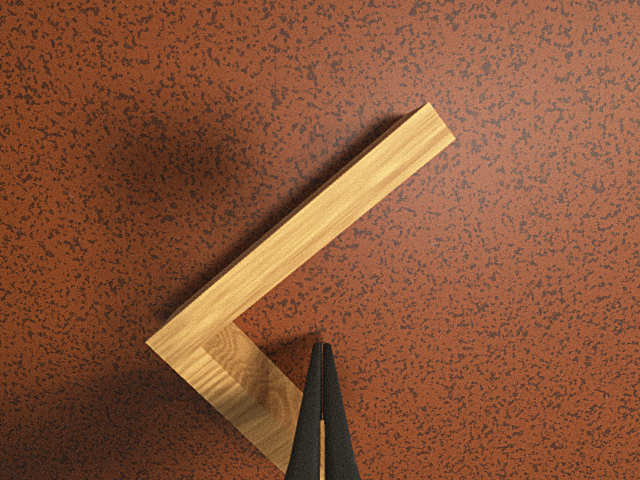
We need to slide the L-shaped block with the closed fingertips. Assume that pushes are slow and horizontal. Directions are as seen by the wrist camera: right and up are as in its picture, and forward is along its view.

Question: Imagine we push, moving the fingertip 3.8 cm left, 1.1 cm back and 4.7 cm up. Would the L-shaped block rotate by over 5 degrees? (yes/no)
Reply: no

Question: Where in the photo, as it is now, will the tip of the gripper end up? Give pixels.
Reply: (237, 249)

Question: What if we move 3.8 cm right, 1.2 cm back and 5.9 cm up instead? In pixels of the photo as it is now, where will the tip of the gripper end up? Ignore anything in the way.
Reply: (406, 223)
